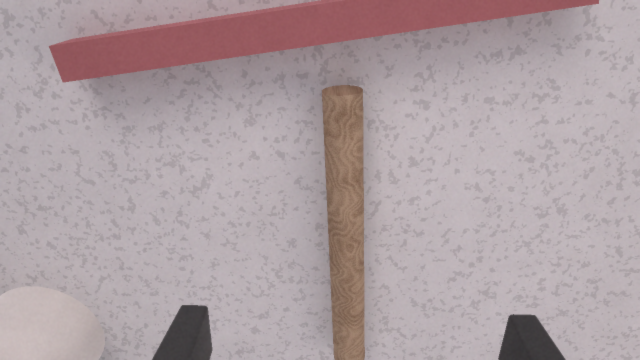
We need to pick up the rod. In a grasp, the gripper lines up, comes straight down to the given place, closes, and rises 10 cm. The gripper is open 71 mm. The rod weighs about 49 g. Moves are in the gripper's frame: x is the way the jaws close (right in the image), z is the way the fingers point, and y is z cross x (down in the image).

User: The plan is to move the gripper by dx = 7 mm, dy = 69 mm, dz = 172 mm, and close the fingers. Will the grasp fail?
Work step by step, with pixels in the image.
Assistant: Open fingertips: (292, 218) and (402, 221)
Their height above the table: 8 mm
Way in: clear.
The fingers overlap it by 15 mm from their tips.
Width at the pads: 23 mm
Once gripped, the pads press on it head-on.
Weight: about 49 g
Center of mass: (346, 242), 14 mm horizontally from the middle of where it's gripped
The pads can hold that.
Answer: No
